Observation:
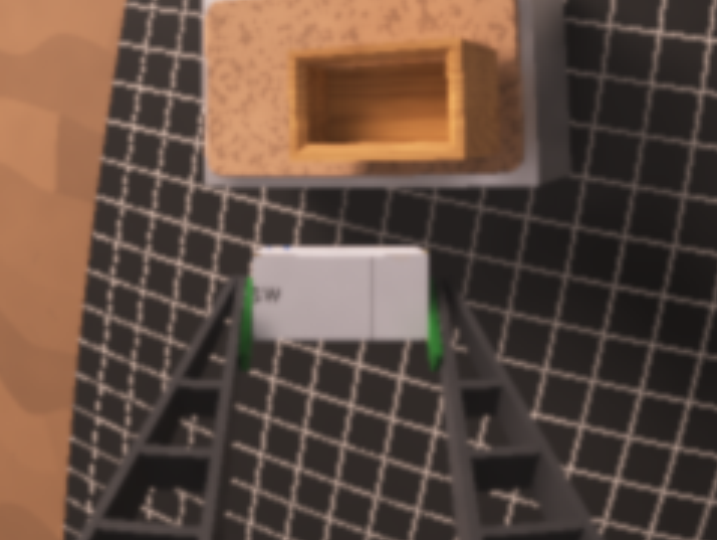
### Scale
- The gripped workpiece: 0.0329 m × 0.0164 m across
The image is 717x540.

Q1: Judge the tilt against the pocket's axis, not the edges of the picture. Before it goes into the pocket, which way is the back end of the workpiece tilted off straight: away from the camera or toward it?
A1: The back end is tilted 26° toward the camera.
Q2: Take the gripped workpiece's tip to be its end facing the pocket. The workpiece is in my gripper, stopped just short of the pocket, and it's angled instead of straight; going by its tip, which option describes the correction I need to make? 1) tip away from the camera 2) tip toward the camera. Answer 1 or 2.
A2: 2
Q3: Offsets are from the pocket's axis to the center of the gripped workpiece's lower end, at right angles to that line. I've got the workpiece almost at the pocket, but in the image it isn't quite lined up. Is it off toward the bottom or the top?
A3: bottom
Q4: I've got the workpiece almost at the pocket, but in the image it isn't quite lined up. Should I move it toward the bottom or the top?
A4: top
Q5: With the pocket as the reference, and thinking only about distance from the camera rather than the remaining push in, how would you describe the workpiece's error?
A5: Further from the camera than the target
